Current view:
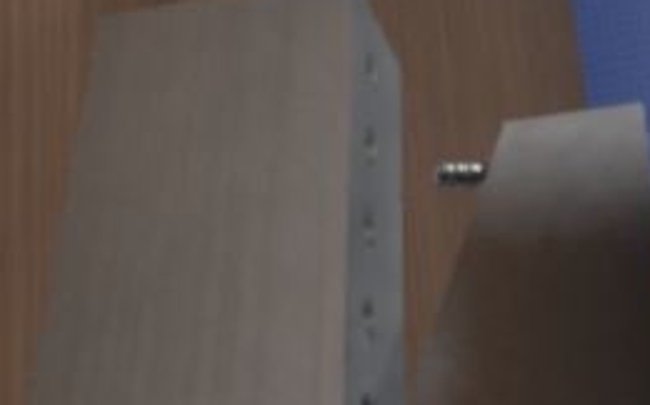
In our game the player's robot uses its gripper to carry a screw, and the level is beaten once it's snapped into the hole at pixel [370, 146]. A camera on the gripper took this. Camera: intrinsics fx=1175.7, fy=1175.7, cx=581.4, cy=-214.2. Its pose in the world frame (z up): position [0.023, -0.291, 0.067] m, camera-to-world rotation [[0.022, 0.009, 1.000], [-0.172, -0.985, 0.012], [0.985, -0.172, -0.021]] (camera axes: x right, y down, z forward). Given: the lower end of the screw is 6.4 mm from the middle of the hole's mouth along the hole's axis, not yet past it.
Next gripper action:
Tilt the screw's rear end 8 degrees toward the top of the picture and 12 degrees to the far side, pivoting on its tip. Move the screw 0.0046 m toward the top of the picture and 0.0072 m to the near side. Then push it straight in.
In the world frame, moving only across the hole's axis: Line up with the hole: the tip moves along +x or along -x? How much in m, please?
-x, 0.0057 m
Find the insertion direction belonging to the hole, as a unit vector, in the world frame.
[0.00, 0.00, -1.00]
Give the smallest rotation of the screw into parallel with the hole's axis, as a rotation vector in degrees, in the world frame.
[-5, 14, 0]
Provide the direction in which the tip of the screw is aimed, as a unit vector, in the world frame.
[0.24, 0.08, -0.97]
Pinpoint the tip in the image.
(438, 175)
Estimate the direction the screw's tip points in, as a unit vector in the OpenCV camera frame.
[-0.96, 0.09, 0.26]
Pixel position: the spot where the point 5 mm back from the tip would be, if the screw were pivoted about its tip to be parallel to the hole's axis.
(478, 168)
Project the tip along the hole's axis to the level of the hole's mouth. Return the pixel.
(388, 183)
